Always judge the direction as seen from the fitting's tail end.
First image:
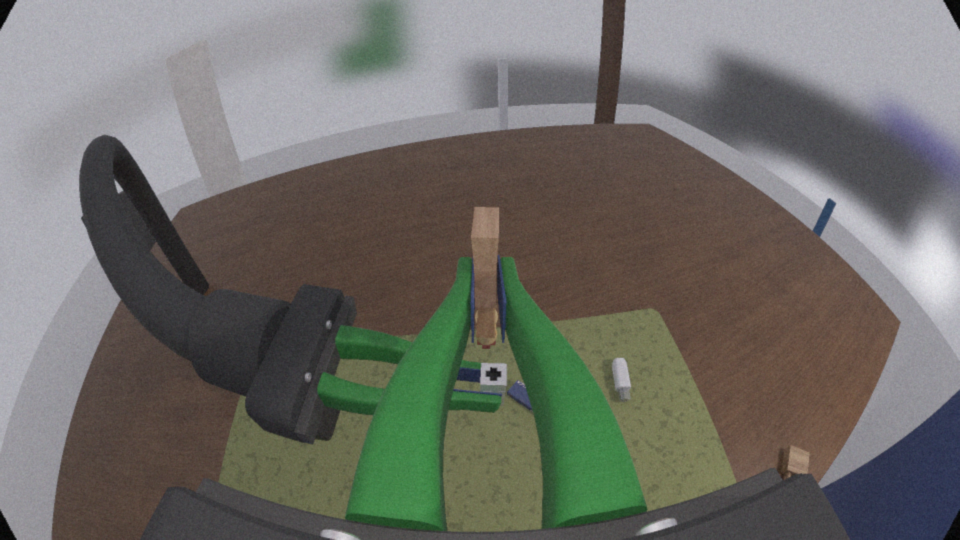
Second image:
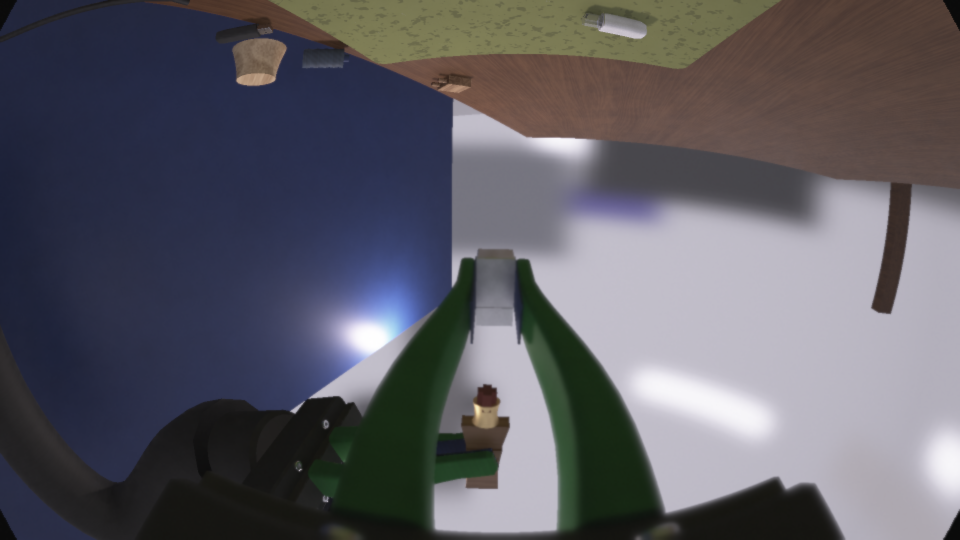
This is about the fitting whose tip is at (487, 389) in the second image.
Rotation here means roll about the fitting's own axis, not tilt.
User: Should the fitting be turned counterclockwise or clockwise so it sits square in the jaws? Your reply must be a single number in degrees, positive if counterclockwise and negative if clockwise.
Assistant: 3
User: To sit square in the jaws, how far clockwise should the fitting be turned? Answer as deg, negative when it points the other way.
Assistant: -3
